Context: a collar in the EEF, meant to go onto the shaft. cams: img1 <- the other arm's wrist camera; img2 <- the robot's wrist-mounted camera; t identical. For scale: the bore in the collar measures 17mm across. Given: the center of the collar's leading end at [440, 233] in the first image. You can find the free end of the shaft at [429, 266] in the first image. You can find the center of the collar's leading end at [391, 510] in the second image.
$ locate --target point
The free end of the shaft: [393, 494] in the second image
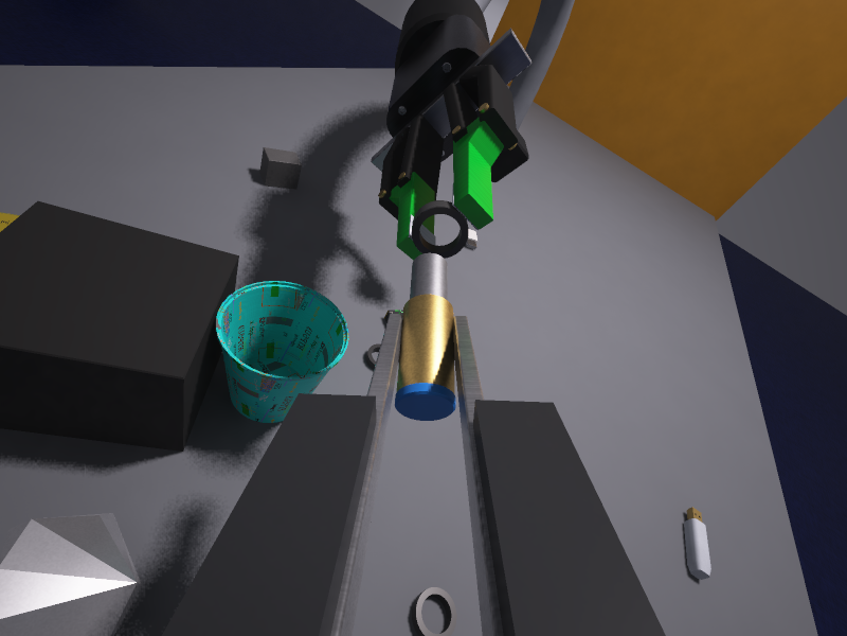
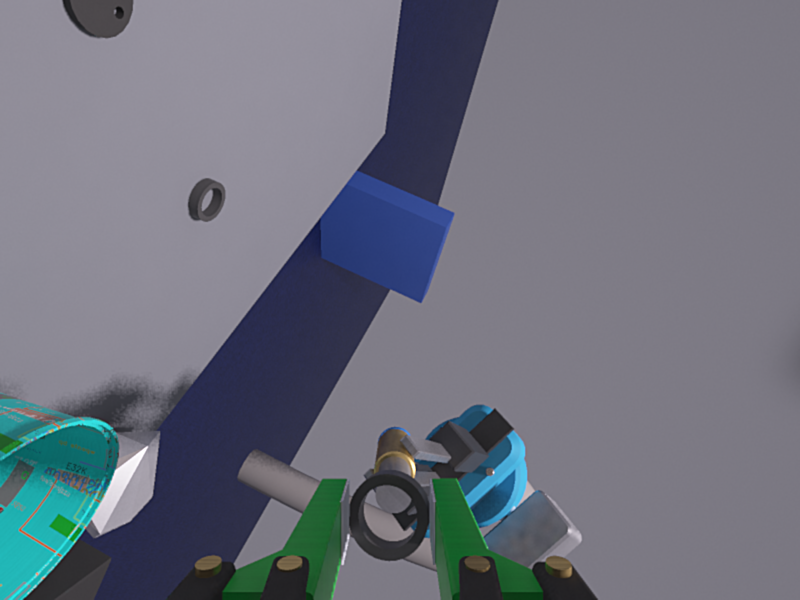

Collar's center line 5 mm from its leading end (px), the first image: [439, 228]
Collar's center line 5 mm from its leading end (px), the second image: [388, 515]
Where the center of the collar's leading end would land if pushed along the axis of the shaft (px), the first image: [439, 275]
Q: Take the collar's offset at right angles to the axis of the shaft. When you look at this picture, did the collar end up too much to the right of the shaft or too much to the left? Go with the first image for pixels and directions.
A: right
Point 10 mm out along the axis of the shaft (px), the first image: [430, 248]
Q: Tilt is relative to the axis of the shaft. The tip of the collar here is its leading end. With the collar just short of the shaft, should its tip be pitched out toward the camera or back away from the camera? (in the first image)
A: Back away from the camera
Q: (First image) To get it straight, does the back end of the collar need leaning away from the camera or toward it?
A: Toward the camera
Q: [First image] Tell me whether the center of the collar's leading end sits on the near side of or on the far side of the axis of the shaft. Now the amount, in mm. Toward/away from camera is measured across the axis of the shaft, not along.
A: Far side, 4.4 mm
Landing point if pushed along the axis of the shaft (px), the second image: [392, 478]
